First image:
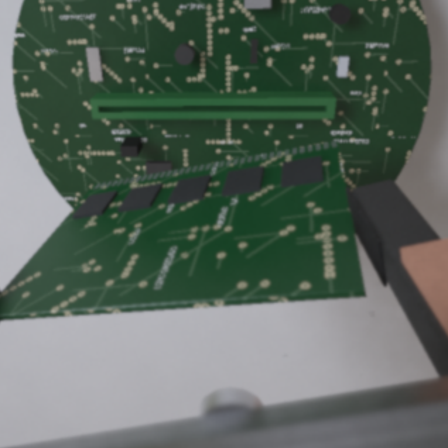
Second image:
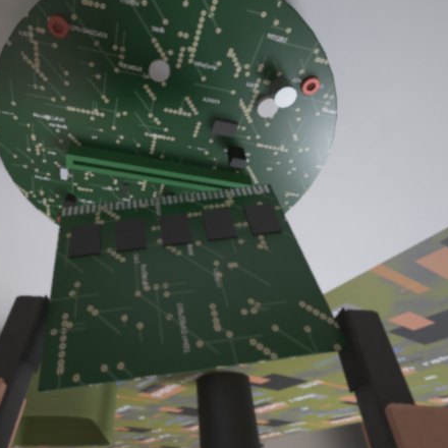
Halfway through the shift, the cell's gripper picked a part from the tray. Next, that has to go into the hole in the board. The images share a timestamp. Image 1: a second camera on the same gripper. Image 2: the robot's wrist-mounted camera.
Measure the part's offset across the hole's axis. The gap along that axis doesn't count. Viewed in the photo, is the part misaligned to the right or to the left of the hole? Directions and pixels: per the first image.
Right
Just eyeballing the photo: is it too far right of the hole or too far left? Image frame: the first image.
It's too far right.
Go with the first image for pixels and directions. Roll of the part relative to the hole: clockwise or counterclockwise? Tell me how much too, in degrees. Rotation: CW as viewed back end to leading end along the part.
counterclockwise, 14.9°
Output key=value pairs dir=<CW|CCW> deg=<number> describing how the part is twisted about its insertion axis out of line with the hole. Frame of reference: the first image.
dir=CCW deg=14.9
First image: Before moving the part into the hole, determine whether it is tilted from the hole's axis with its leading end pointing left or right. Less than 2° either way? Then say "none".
right
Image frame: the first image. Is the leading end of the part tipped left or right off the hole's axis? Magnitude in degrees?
right, 6.6°
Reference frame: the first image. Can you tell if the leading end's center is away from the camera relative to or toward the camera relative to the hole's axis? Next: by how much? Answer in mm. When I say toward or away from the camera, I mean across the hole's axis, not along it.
away, 9.6 mm
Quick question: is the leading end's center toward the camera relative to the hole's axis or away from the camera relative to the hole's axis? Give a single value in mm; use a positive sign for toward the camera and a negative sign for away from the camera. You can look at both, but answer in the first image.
-9.6
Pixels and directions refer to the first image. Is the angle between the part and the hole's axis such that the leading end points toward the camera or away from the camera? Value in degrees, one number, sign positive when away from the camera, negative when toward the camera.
-1.2
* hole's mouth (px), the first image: (208, 109)
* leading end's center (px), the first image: (205, 166)
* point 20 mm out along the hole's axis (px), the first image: (204, 132)
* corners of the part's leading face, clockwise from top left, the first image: (99, 183), (331, 141), (332, 146), (100, 187)
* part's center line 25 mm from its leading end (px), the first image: (185, 212)
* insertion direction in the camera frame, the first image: [0.12, -0.44, 0.89]
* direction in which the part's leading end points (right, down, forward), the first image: [0.23, -0.43, 0.87]
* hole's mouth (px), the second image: (162, 177)
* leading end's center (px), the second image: (167, 196)
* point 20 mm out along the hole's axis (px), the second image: (162, 212)
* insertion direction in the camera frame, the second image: [0.00, -0.74, 0.67]
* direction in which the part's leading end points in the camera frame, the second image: [-0.12, -0.75, 0.65]
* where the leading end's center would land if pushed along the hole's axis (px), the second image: (167, 158)
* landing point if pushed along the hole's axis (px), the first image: (210, 137)
